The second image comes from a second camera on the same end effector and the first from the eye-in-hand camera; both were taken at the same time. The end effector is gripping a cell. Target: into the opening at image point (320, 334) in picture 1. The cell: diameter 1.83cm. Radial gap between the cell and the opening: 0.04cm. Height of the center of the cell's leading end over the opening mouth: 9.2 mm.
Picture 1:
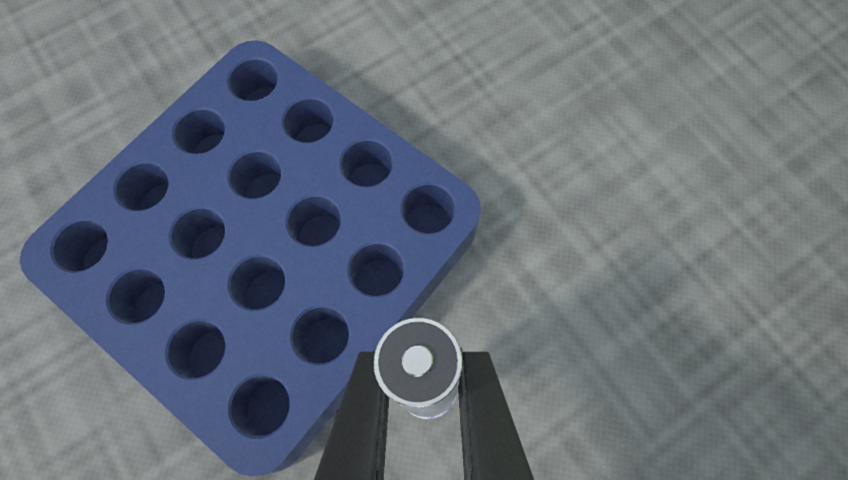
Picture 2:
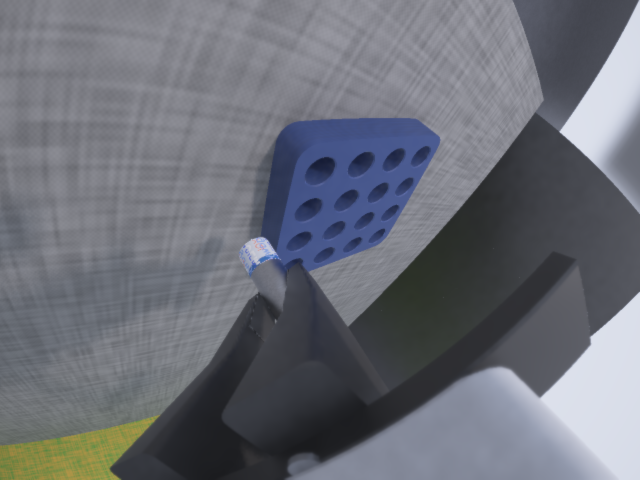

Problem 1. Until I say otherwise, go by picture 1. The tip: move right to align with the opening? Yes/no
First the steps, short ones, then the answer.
Tip at [427, 388], opening at [320, 334]
Gap along the axis ≈ 9.2 mm
Pushed straight in, it lands at [427, 390]
Its miss has a component of 108.8 px right
Scale that way ≈ 3.01 px/mm
Offset = 108.8 / 3.01 = 36.1 mm
So: No

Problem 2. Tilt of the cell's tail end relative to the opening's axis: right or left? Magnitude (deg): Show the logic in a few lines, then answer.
Tip at [427, 388]
50 mm back along its center line: [420, 369]
If it were straight, that would be at [429, 369]
The difference has a component of 8.2 px left
At about 4.35 px/mm, that's 8.2 / 4.35 = 1.9 mm
Its tail end leans asin(1.9 / 50) = 2° that way, so its tip points right
So: Left, 2 deg

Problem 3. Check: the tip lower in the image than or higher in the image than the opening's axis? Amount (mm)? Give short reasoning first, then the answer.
Tip at [427, 388], opening at [320, 334]
Gap along the axis ≈ 9.2 mm
Pushed straight in, it lands at [427, 390]
Its miss has a component of 56.0 px down in the image
Scale that way ≈ 3.06 px/mm
Offset = 56.0 / 3.06 = 18.3 mm
So: Lower, 18.3 mm
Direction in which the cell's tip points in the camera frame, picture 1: [0.04, 0.33, 0.94]
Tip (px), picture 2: [253, 249]
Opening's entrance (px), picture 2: [309, 211]
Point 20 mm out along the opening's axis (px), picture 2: [326, 234]
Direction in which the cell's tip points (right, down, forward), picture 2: [-0.55, -0.70, 0.46]
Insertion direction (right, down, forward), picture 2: [-0.52, -0.72, 0.46]
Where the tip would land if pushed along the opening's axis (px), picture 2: [247, 237]
